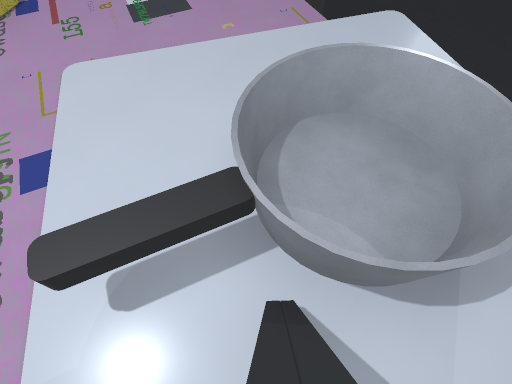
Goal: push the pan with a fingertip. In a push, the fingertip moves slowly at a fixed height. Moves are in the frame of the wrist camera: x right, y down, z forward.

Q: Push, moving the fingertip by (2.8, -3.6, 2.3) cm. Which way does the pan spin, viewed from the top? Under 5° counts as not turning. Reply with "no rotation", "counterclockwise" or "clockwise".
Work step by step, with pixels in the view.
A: The push goes from (279, 305) to (324, 229).
In the view, it goes mostly up.
The center of mass is at (353, 169). Projected to the push's height, it's at (350, 177).
The push's line passes through the center of mass.
Pushing up, through the center of mass, slides it with almost no turn.
Answer: no rotation
